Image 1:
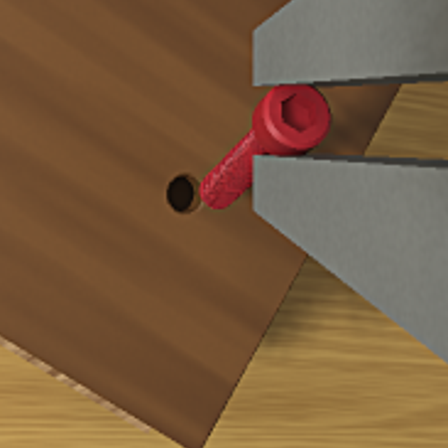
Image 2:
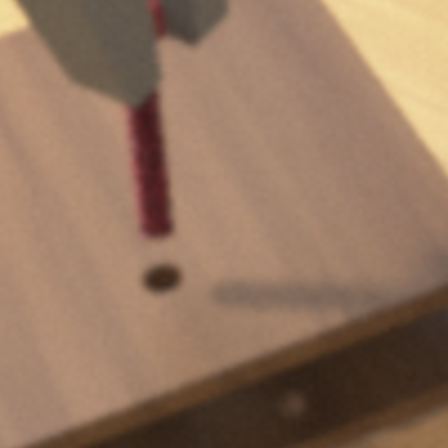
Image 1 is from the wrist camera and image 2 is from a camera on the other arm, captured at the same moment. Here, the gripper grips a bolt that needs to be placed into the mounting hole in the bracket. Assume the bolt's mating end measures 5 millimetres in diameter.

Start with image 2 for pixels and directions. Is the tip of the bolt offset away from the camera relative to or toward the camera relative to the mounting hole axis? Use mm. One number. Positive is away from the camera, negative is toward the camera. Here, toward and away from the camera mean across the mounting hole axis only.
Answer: 0

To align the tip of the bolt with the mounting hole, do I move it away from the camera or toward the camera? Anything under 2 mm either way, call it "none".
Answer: none

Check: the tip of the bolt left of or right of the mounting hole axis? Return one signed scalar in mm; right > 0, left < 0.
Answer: +1

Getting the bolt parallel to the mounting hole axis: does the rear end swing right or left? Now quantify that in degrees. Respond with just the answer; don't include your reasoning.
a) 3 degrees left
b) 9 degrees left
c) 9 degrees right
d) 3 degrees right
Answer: b

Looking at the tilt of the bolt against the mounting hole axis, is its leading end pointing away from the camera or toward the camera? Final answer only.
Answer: Toward
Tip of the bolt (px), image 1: (216, 192)
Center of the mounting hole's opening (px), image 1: (186, 194)
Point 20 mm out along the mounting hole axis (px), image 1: (245, 197)
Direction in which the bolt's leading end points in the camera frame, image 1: [-0.18, 0.32, 0.93]
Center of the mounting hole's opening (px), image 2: (162, 277)
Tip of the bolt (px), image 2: (157, 233)
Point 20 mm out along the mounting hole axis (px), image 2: (129, 168)
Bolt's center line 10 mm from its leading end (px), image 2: (149, 164)
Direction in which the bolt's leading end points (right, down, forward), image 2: [-0.03, 0.84, 0.54]
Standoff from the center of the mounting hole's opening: 9 mm
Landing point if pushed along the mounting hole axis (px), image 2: (170, 278)
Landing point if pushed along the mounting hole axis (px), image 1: (193, 190)

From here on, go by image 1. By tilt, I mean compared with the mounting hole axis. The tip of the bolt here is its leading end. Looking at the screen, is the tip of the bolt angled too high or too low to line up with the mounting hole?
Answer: Too low

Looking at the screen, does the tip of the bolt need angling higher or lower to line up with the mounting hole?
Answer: Higher
